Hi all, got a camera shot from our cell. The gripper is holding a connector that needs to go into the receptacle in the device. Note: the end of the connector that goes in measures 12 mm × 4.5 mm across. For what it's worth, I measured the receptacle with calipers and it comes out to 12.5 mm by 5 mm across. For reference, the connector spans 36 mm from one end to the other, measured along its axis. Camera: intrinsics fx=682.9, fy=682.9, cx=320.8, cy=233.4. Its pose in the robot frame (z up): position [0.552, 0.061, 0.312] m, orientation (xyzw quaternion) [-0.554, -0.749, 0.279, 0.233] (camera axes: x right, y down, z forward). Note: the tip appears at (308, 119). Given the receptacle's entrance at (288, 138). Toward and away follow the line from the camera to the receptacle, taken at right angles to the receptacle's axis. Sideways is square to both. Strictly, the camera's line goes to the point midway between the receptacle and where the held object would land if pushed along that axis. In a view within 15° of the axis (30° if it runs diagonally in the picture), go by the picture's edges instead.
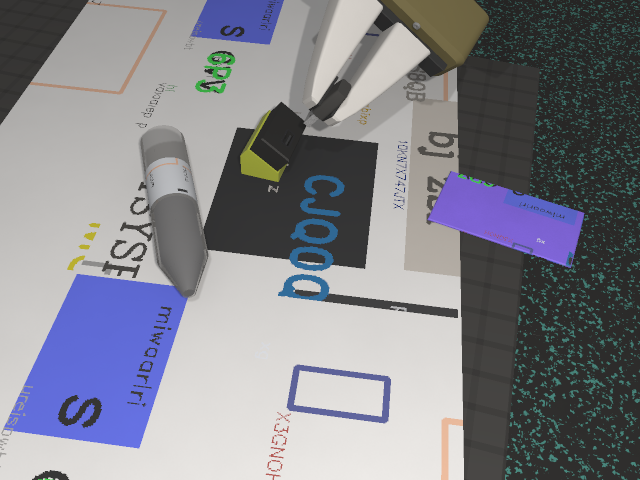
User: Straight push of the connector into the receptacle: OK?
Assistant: Yes. It's lined up and straight, so slide it straight in.
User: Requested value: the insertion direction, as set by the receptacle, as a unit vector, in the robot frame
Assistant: [0.00, -0.59, -0.80]
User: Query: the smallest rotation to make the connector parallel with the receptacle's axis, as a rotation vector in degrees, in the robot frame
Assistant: [0, 0, 0]
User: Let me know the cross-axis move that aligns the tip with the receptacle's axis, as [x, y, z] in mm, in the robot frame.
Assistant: [-0.2, 0.0, 0.0]
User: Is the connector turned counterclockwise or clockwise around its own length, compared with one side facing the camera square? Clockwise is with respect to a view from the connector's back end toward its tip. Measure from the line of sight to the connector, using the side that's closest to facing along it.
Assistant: Counterclockwise
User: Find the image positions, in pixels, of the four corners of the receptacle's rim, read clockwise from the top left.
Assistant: (288, 130), (293, 134), (287, 146), (282, 141)
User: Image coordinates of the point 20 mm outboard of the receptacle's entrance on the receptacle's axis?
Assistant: (305, 122)
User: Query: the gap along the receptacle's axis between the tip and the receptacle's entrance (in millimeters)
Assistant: 23
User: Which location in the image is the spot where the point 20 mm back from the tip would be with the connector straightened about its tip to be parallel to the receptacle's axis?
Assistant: (328, 102)
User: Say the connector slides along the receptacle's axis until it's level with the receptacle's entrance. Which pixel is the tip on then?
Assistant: (287, 138)
